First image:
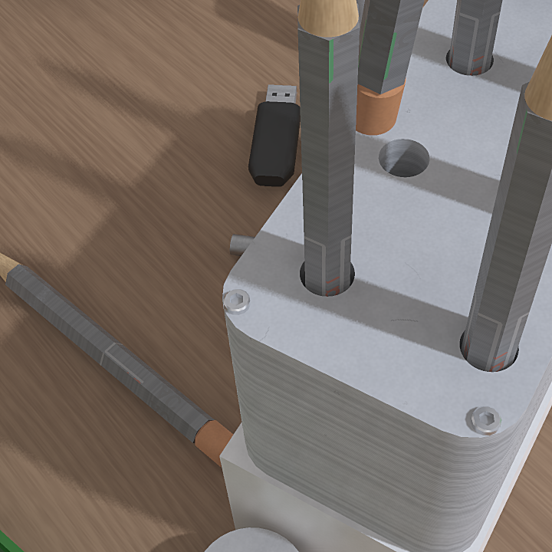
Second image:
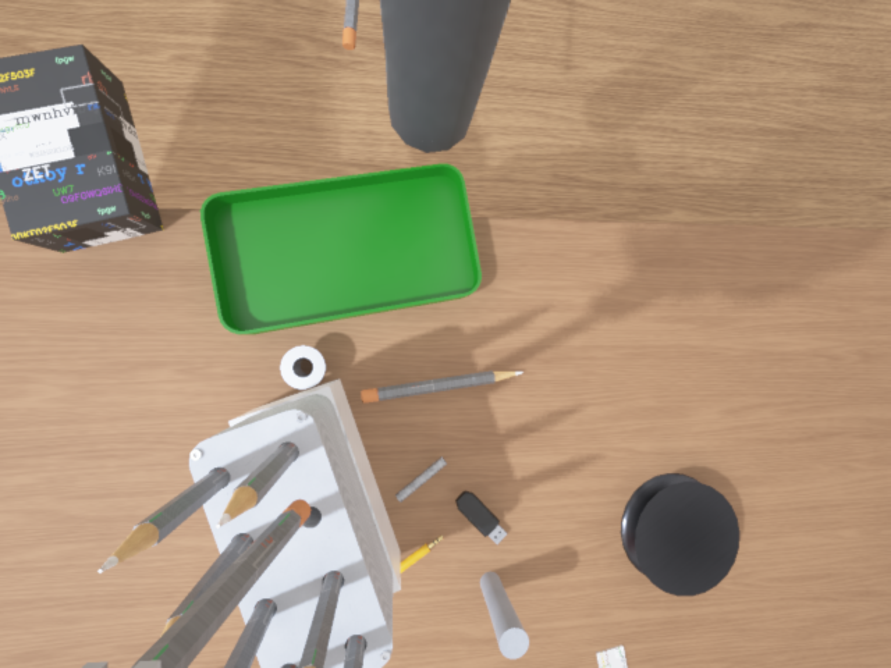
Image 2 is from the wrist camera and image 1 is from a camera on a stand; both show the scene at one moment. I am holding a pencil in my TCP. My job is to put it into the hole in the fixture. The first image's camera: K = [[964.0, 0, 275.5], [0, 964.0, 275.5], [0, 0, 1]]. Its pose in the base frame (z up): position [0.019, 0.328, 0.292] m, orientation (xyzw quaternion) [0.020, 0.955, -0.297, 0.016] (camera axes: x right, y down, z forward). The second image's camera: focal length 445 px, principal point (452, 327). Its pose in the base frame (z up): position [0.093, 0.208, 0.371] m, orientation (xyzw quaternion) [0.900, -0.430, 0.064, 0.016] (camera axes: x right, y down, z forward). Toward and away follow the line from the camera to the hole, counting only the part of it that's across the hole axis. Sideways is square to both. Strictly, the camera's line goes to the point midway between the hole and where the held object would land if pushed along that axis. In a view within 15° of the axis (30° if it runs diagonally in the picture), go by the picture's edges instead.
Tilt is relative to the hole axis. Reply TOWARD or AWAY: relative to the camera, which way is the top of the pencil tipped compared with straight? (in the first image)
TOWARD
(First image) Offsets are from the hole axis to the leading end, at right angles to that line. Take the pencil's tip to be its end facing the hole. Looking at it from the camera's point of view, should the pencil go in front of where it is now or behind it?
behind
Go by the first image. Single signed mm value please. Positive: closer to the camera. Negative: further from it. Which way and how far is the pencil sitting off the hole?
9.7
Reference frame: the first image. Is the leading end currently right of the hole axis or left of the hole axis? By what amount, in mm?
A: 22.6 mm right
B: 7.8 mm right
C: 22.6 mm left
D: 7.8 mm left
D
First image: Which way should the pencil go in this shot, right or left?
It should go right.
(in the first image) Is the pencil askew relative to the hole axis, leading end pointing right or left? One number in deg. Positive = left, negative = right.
6
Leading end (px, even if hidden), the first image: (370, 117)
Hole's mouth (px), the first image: (404, 157)
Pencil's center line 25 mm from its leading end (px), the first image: (388, 29)
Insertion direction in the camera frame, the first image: [0.04, 0.57, 0.82]
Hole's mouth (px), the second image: (310, 517)
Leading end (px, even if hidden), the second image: (300, 509)
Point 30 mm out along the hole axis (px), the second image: (298, 543)
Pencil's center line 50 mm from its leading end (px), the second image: (253, 562)
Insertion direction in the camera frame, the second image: [-0.13, 0.03, 0.99]
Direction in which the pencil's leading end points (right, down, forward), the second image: [0.00, 0.02, 1.00]
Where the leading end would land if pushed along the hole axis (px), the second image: (309, 493)
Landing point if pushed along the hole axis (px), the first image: (366, 188)
